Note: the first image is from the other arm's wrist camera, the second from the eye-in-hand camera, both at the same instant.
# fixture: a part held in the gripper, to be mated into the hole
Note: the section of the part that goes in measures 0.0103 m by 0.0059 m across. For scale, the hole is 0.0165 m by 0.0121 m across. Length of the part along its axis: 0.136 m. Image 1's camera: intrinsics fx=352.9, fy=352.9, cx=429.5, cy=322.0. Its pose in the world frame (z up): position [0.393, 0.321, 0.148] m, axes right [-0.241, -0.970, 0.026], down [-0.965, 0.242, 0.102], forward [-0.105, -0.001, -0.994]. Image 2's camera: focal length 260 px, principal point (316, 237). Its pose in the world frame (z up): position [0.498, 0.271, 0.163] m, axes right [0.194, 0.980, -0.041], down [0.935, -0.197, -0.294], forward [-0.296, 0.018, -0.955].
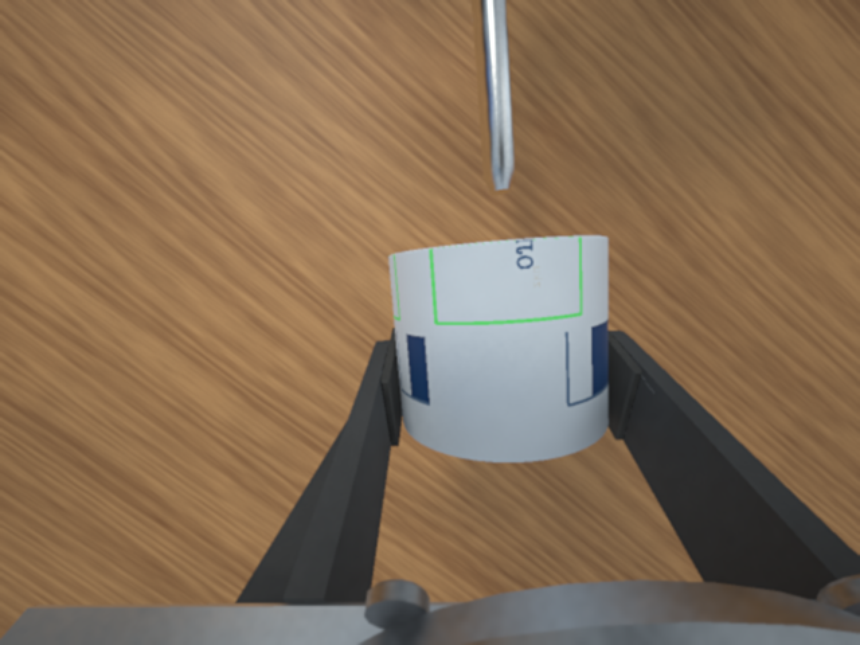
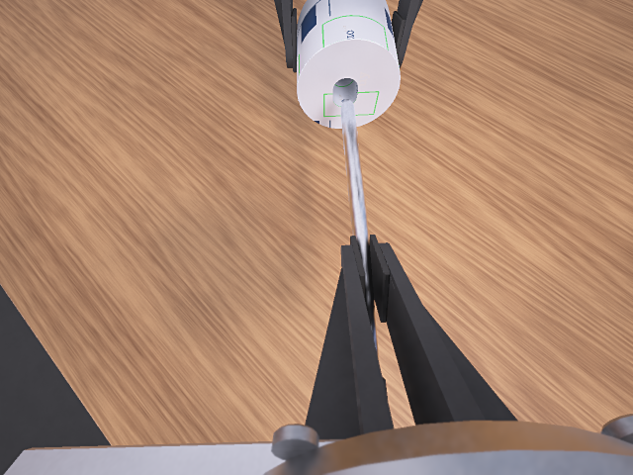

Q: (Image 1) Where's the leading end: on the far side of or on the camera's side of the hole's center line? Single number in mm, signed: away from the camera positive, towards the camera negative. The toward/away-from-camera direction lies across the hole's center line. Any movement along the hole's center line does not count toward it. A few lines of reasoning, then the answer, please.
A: Image 1: leading end at (500, 192), hole at (496, 248)
Image 2: leading end at (346, 104), hole at (345, 93)
Let g be the gap along the axis, d the offset away from image 1's camera, and s the offset to the right in image 1
s ≈ 1.4 mm
In image 1 it looks 12.2 mm out along the axis: 1.0 g - 0.05 d = 12.2
In image 2 it looks 4.5 mm out along the axis: 0.67 g + 0.7 d - 0.26 s = 4.5
Solving: g = 12.0 mm, d = -4.5 mm
Answer: -4.5

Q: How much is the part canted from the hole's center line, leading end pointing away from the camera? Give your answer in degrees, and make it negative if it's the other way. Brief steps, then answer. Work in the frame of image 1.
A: Leading end at (500, 192)
30 mm back along its center line: (490, 44)
If it were straight, that would be at (493, 44)
The difference has a component of 0.5 px towards the camera
At about 2.91 px/mm, that's 0.5 / 2.91 = 0.2 mm
Its back end leans asin(0.2 / 30) = 0° that way
Answer: 0

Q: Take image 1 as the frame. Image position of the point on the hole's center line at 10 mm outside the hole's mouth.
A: (494, 205)

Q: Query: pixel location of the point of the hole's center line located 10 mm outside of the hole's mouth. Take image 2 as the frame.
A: (346, 109)

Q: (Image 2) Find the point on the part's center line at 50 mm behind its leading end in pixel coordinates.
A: (357, 203)

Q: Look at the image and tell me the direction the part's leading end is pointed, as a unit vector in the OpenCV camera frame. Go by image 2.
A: [-0.04, -0.94, 0.33]

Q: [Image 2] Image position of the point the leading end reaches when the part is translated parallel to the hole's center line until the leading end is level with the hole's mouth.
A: (345, 84)

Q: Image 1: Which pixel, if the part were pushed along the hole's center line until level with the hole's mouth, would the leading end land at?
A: (502, 247)
